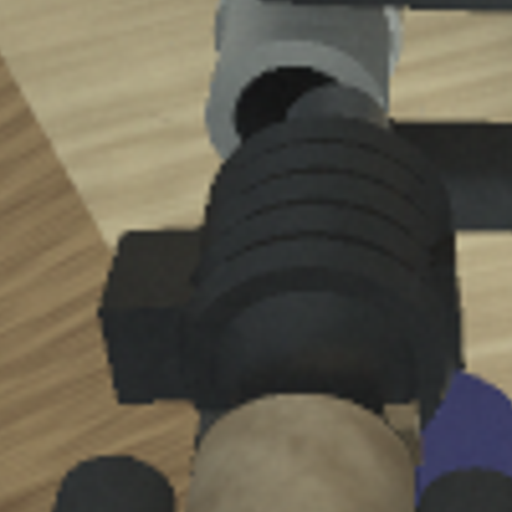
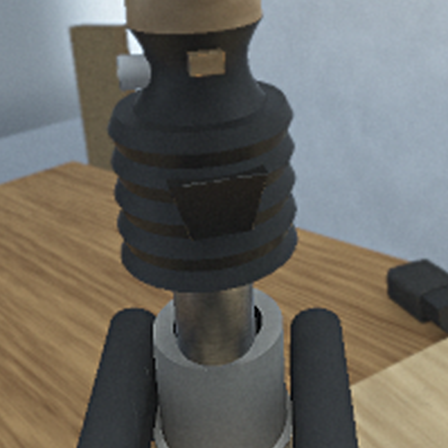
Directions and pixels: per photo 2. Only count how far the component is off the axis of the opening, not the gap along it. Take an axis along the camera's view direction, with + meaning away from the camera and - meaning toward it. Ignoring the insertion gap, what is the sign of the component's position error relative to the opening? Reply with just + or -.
-
